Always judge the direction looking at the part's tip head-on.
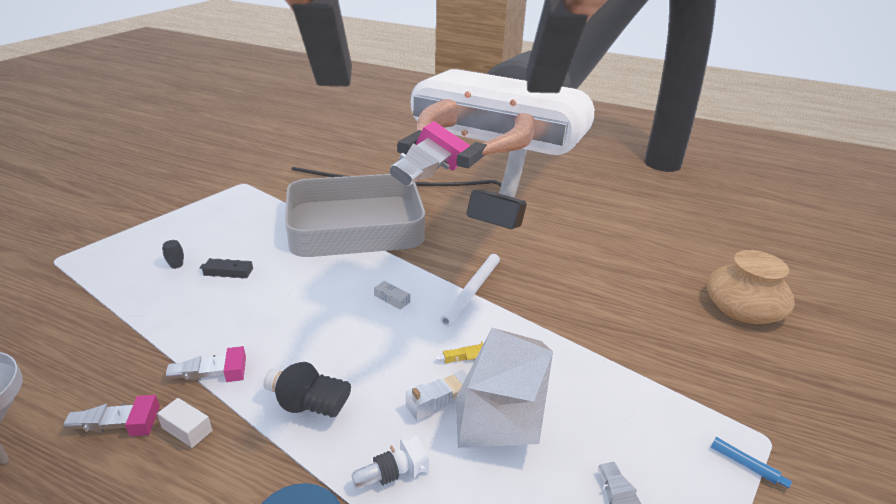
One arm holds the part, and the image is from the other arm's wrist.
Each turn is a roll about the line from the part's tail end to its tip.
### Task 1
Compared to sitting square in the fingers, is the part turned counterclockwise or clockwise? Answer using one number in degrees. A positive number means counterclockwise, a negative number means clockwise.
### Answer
-23
